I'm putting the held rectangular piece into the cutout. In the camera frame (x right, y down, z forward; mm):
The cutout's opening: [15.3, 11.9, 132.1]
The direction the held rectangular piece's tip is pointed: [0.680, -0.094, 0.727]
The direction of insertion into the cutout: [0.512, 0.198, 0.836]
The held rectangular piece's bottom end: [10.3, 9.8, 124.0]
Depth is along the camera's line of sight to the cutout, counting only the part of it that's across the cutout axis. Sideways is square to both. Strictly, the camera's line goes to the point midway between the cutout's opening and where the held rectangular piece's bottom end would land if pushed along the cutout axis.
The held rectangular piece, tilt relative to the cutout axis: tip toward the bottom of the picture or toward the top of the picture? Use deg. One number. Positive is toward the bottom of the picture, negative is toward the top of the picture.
-19

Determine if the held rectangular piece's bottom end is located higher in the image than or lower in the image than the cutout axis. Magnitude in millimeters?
Higher, 0.1 mm

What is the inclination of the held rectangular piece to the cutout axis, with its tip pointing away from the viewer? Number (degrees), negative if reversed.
-8
